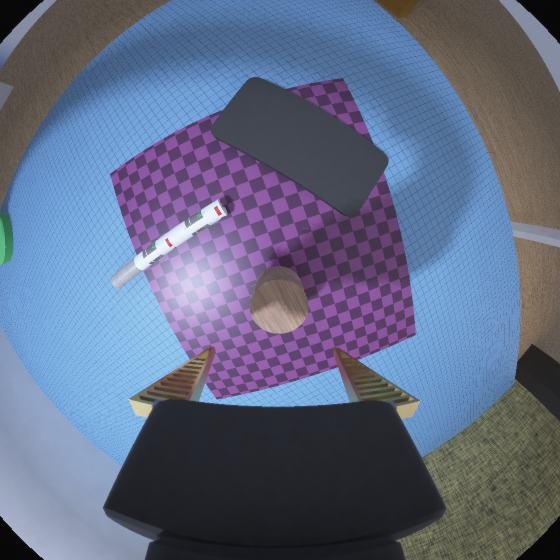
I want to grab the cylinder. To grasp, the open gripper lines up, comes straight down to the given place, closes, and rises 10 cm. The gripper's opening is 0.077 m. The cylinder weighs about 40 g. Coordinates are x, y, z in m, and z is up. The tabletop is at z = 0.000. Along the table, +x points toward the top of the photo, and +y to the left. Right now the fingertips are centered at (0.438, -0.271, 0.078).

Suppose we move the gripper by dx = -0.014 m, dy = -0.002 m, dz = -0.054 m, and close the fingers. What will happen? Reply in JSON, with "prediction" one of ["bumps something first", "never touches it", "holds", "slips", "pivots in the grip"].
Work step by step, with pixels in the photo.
Open fingertips: (233, 329) and (320, 330)
Their height above the table: 0.024 m
Way in: clear.
Between the pads: nothing. They close 0.006 m to the side of it.
Answer: {"prediction": "never touches it"}
